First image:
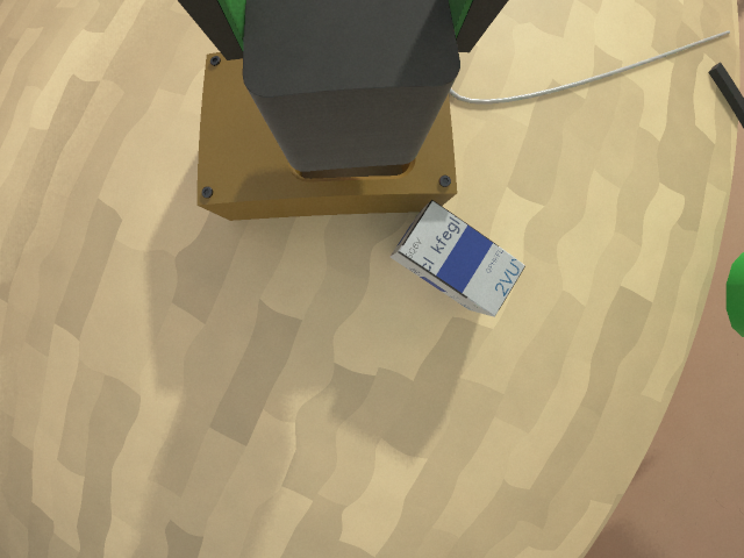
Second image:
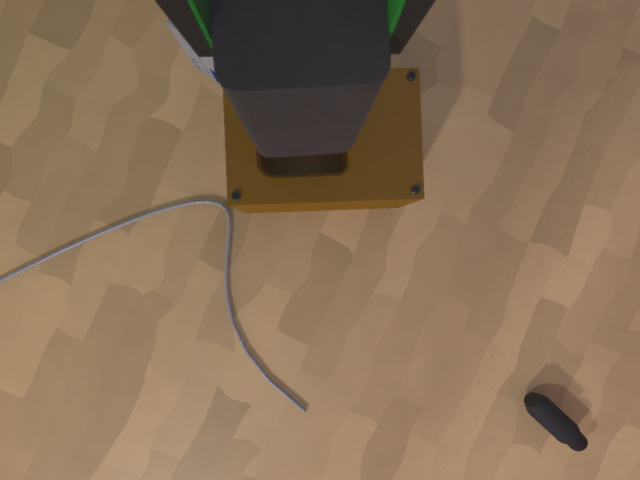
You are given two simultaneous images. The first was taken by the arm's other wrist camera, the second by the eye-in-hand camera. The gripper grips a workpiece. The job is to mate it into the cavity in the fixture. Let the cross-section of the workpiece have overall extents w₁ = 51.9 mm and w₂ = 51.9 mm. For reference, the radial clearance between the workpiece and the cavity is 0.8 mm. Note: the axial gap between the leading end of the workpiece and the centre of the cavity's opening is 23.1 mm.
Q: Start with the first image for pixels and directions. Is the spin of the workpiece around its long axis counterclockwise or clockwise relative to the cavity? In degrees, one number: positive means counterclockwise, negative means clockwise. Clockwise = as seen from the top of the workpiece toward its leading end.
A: 2.3
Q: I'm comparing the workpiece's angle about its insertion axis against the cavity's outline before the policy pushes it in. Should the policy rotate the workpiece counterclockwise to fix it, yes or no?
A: No.
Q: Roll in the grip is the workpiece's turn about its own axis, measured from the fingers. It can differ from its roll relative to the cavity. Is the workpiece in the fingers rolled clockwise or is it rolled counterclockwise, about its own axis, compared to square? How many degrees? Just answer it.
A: counterclockwise, 2.3°
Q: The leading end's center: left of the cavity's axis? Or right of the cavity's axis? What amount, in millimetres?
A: 0 mm
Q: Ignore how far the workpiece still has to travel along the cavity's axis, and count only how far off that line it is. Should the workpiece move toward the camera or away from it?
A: away
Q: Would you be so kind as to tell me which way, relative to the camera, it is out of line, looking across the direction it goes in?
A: Toward the camera
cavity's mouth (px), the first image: [350, 120]
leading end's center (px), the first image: [349, 106]
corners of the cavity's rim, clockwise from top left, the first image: [293, 73], [405, 69], [412, 174], [292, 178]
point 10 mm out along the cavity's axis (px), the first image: [350, 111]
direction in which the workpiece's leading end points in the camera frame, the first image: [-0.04, 0.00, 1.00]
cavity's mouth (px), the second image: [303, 129]
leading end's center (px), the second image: [302, 105]
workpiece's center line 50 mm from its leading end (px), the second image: [300, 41]
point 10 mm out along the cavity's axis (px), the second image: [303, 122]
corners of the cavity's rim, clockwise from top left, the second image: [256, 85], [345, 83], [349, 172], [260, 174]
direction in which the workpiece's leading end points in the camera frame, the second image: [-0.04, 0.00, 1.00]
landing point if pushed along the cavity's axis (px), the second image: [303, 123]
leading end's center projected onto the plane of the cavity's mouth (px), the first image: [350, 127]
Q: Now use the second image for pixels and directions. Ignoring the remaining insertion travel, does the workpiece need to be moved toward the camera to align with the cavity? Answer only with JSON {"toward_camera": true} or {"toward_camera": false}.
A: {"toward_camera": true}
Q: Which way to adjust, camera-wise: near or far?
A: Near.
